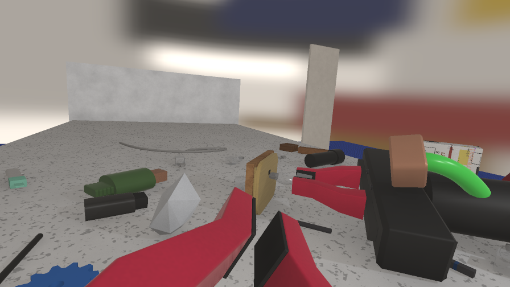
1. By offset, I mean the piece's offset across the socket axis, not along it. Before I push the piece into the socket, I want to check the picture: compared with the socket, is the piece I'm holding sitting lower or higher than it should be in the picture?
lower
